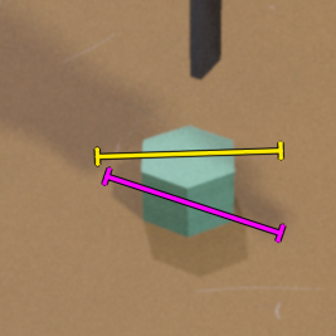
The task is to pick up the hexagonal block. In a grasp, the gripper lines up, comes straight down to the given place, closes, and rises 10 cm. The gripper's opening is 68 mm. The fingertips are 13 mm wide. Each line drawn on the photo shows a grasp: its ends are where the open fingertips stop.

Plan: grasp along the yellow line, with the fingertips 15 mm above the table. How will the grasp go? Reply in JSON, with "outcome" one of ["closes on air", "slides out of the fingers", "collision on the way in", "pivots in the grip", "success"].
{"outcome": "success"}
